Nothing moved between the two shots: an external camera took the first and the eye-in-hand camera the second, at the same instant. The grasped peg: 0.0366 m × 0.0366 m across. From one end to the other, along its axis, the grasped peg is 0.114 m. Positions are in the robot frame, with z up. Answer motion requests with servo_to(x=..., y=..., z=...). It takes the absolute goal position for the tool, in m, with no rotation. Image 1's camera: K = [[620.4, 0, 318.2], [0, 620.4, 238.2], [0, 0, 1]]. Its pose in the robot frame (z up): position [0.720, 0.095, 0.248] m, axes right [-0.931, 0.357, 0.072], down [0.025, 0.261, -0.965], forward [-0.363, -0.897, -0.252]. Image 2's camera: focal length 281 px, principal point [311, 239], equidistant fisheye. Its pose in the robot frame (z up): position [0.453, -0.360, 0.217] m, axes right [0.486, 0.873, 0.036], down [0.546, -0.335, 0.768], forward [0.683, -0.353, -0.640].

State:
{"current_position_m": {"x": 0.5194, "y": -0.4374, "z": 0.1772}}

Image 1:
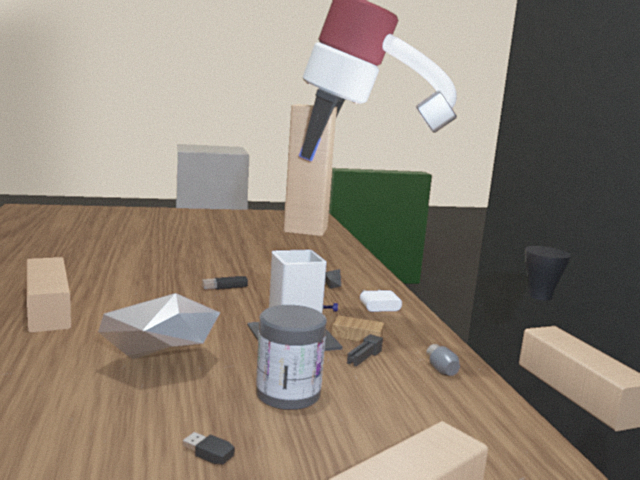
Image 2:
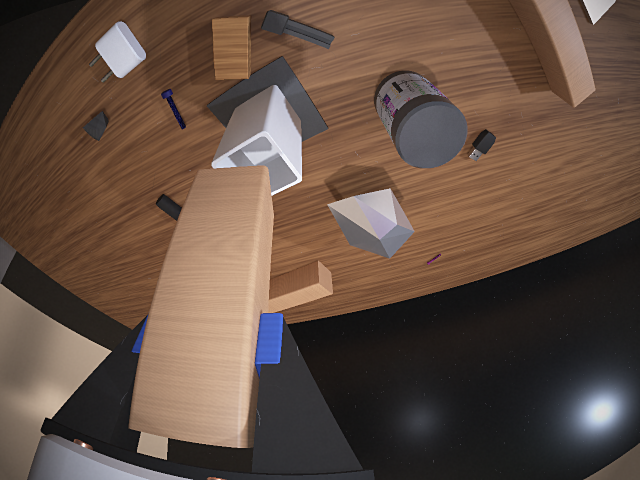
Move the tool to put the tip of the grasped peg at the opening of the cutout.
servo_to(x=0.5265, y=-0.4329, z=0.1517)
